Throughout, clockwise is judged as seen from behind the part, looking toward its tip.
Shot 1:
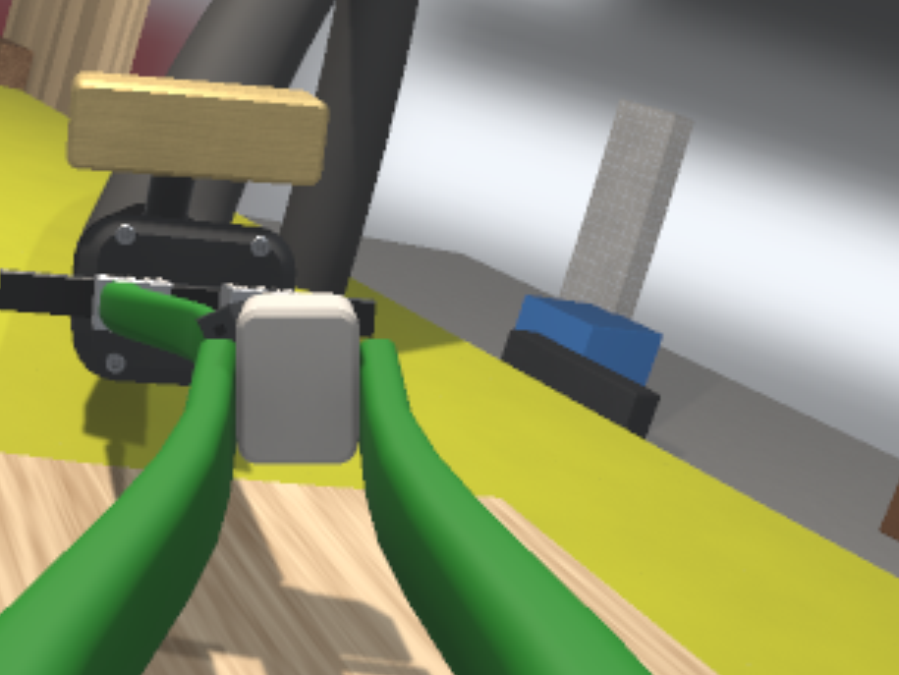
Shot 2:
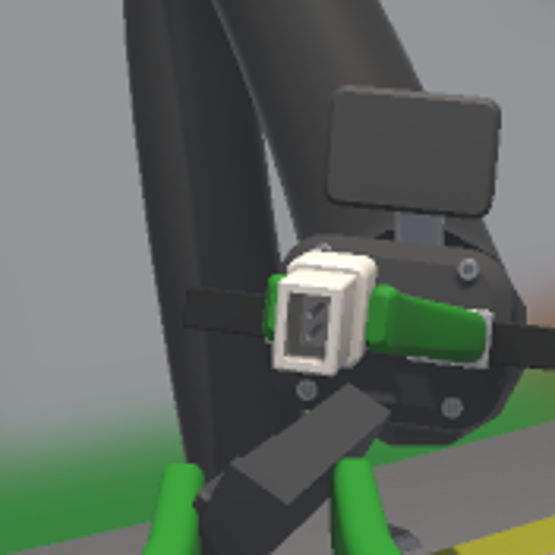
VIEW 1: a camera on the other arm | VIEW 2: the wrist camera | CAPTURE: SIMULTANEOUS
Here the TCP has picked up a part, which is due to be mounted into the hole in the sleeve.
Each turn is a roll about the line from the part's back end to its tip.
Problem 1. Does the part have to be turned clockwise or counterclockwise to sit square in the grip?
Counterclockwise

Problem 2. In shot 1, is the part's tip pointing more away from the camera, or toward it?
Toward

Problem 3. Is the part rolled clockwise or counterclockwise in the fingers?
Clockwise
